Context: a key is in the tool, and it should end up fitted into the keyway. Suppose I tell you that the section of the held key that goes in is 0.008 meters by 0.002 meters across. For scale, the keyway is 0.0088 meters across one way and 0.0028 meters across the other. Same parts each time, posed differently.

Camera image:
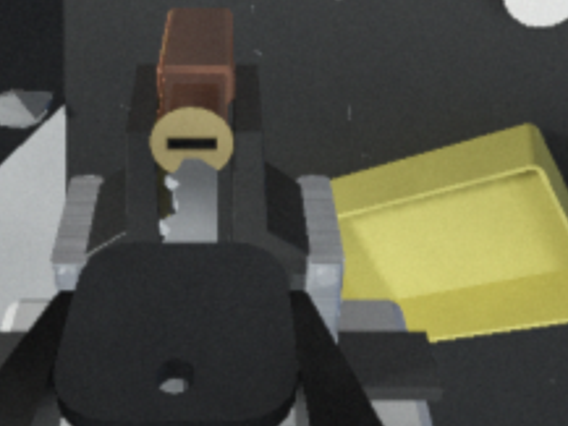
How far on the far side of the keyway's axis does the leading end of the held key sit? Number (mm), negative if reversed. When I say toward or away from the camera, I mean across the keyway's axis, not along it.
-3.5
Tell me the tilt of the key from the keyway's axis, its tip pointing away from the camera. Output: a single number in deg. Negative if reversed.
0
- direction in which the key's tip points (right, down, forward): [0.00, -0.43, 0.90]

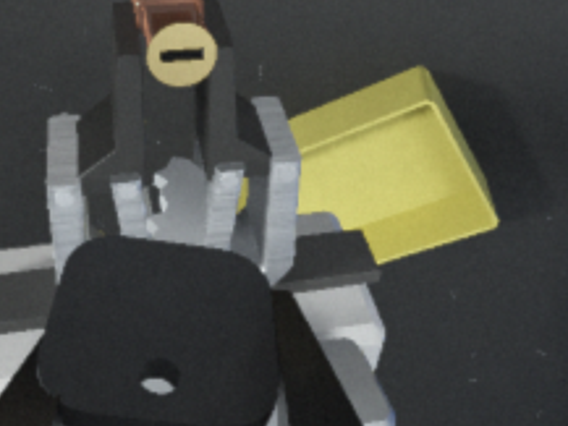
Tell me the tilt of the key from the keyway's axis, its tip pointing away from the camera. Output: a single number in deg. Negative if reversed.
3
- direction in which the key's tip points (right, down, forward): [0.00, -0.43, 0.90]

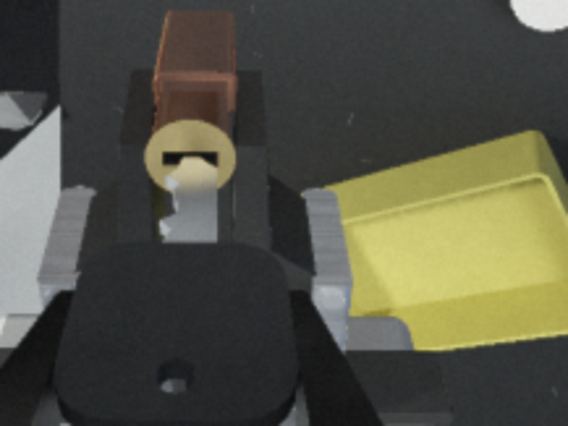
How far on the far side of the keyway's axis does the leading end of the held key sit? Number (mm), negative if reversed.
-0.3
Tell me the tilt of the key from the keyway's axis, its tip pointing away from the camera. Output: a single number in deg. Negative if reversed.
0
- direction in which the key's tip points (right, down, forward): [0.00, -0.43, 0.90]

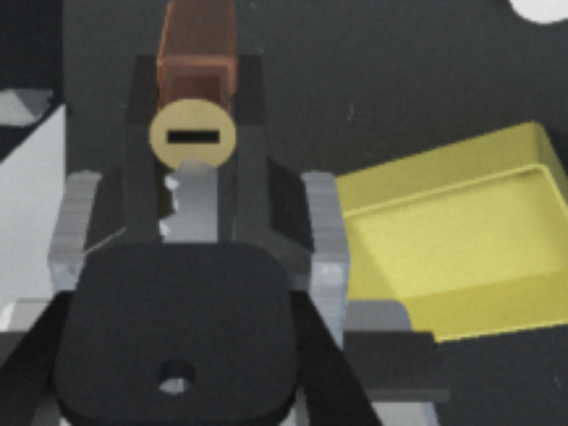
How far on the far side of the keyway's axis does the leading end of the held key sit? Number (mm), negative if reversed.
0.0
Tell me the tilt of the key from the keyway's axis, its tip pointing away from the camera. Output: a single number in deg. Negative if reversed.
0
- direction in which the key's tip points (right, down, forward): [0.00, -0.43, 0.90]
